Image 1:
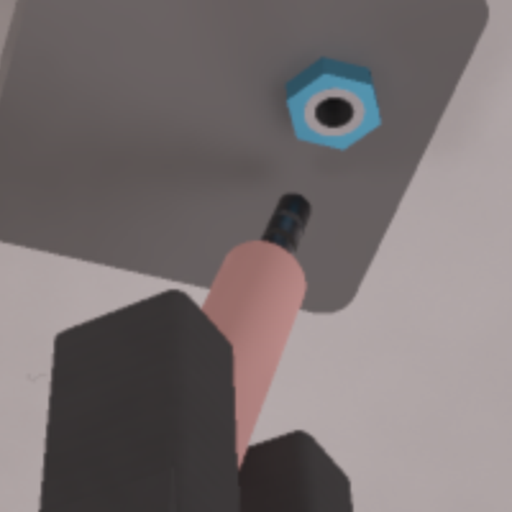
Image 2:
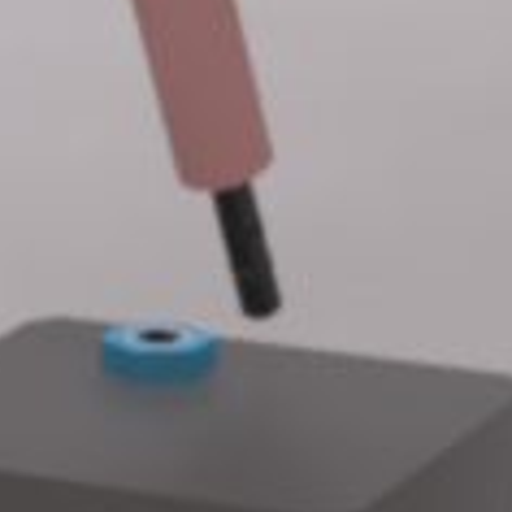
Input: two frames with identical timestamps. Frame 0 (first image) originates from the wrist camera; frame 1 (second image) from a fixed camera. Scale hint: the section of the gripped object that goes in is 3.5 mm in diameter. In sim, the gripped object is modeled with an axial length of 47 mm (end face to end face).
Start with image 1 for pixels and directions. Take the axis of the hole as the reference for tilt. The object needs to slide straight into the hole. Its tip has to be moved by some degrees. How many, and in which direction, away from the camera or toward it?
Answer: 15 degrees, toward the camera.

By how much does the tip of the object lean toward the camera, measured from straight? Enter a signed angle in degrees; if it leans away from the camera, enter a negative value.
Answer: -15°

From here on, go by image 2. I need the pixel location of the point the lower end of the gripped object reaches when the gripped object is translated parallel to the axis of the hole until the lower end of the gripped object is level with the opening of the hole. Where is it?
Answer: (261, 354)

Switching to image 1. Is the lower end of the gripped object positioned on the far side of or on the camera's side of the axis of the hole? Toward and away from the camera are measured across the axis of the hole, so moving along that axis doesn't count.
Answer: far side

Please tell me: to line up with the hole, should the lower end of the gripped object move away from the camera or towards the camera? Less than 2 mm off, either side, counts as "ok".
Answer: towards

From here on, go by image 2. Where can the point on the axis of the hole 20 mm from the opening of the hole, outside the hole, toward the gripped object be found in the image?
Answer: (163, 103)

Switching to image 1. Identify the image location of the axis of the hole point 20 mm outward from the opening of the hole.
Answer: (353, 257)

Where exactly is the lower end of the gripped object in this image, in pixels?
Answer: (295, 205)

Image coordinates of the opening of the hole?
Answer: (334, 112)

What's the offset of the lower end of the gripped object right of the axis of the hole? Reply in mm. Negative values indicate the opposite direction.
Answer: -5

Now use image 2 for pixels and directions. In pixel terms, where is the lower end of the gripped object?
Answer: (263, 312)

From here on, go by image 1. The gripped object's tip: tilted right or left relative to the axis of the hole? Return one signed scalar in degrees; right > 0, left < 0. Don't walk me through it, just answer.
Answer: 14

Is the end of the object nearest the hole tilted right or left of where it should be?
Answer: right

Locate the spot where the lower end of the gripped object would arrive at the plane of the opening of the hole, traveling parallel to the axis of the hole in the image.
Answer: (293, 181)

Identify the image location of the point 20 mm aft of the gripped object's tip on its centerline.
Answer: (247, 316)

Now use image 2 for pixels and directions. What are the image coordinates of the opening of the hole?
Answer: (158, 337)

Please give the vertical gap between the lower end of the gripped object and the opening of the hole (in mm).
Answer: 4 mm

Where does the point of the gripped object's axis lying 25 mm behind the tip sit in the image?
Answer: (194, 46)
